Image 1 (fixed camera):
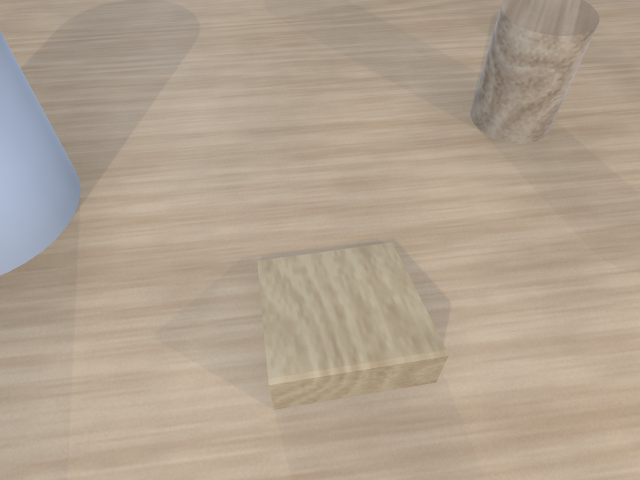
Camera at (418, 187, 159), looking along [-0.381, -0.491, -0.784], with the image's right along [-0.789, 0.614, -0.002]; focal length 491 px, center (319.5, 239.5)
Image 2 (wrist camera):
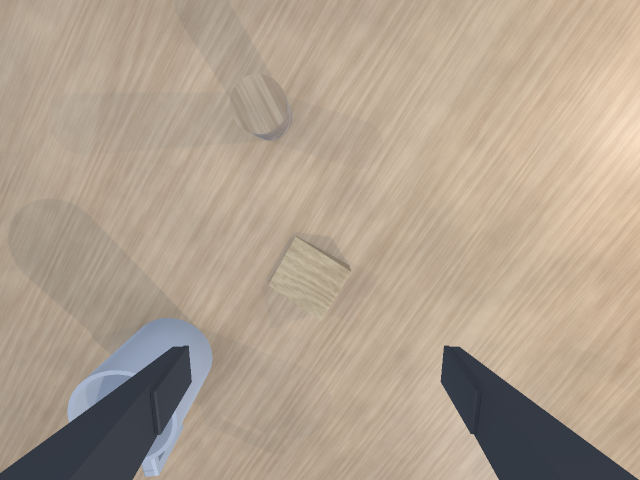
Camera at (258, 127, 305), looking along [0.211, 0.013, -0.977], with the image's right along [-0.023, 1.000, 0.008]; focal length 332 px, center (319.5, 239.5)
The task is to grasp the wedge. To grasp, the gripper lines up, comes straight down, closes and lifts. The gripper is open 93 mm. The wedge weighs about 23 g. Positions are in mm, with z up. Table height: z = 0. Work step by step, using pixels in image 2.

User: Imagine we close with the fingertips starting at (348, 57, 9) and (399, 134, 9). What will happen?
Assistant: Open fingertips: (239, 265) and (321, 318)
Their height above the table: 9 mm
Way in: clear.
The fingers overlap it by 12 mm from their tips.
They meet a corner or a slope.
That's too steep for friction to hold.
Answer: It slips out as the fingers close.
